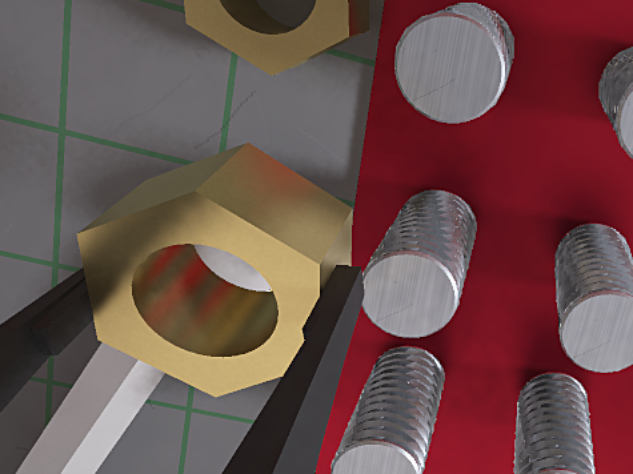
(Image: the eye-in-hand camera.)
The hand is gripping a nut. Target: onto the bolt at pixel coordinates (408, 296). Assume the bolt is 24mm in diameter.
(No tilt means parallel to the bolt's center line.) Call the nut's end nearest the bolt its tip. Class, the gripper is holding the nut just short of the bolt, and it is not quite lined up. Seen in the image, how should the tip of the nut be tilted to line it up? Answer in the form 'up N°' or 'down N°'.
down 8.3°
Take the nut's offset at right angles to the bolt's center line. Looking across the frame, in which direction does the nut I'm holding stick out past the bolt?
To the left.
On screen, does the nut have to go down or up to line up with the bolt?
Down
